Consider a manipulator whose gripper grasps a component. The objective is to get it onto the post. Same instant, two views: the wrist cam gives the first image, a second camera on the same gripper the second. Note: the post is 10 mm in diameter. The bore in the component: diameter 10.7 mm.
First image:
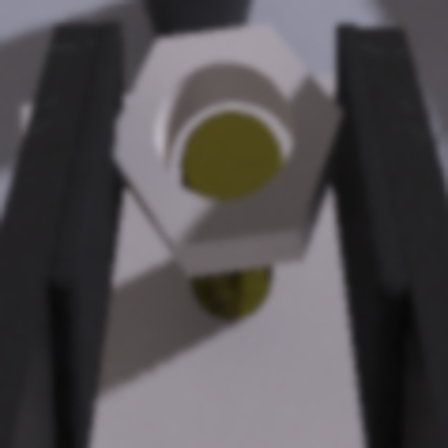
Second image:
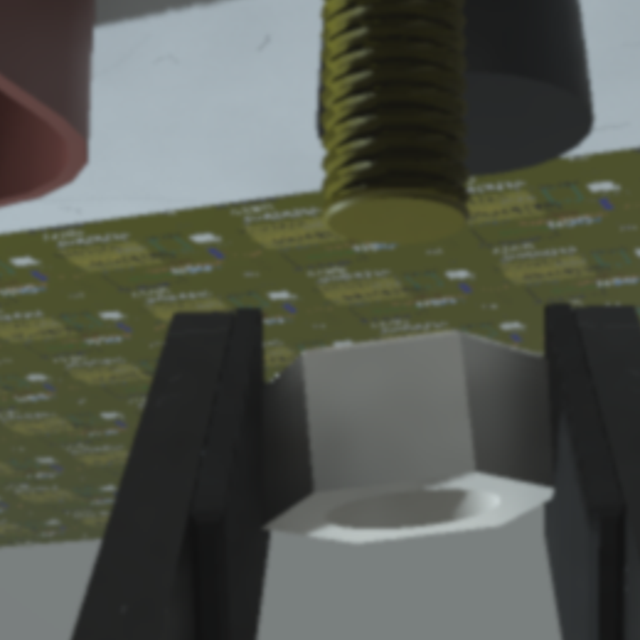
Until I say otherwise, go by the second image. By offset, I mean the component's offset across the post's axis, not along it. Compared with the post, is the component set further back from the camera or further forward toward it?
Further forward

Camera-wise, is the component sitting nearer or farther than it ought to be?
nearer

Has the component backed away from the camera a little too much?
No

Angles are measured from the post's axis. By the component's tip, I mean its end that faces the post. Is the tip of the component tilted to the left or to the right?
The tip is tilted to the left.
